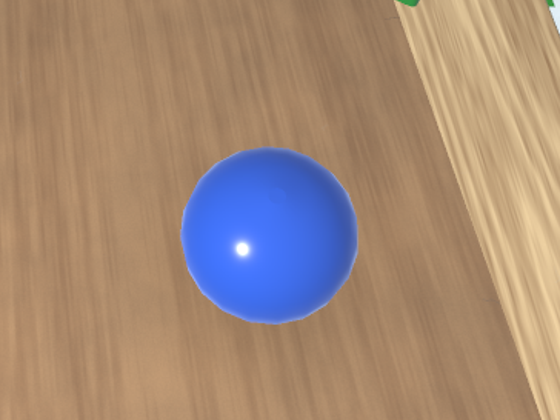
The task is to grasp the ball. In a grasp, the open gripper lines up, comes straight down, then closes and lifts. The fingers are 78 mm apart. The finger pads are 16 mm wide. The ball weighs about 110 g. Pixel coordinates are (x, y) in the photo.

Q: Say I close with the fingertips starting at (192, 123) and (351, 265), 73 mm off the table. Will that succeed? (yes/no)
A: no
